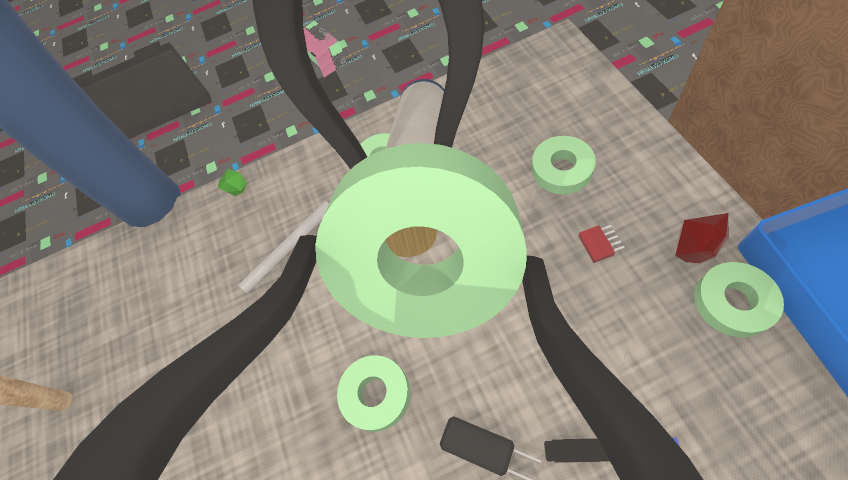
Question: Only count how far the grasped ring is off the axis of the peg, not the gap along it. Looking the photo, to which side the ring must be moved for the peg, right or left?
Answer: Left
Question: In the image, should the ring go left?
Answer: Yes
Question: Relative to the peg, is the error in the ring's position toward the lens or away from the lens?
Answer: Toward the lens
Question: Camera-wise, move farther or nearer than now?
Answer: Farther
